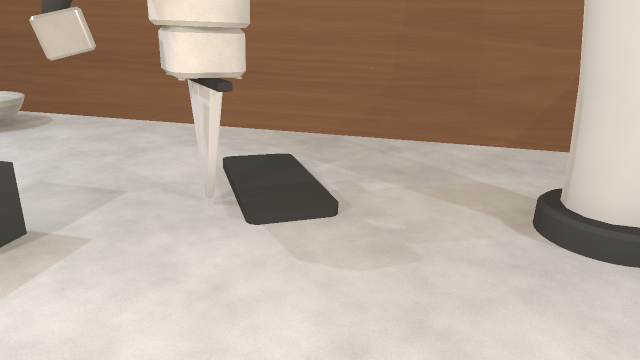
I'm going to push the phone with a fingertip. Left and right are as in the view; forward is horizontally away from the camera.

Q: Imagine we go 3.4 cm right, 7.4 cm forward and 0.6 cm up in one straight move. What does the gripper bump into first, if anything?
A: The phone
